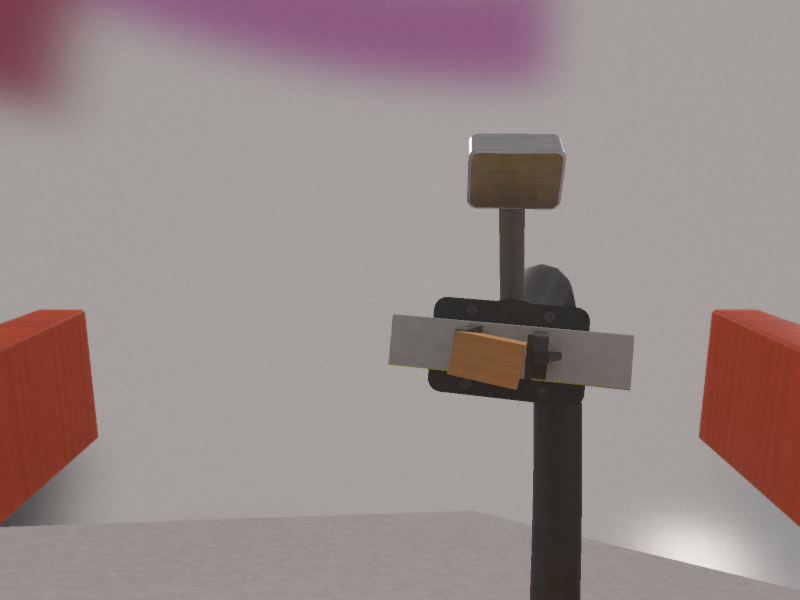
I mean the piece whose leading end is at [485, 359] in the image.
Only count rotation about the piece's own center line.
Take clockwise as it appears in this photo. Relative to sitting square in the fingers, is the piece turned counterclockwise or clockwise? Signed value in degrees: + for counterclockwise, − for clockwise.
-7

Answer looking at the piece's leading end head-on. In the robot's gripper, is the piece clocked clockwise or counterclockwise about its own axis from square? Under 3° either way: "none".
Clockwise

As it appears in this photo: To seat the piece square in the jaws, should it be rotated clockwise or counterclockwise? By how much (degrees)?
7° counterclockwise

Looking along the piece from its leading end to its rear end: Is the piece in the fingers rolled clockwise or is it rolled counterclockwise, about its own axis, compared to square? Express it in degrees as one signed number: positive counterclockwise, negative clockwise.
-7

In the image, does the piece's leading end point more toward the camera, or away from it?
Toward
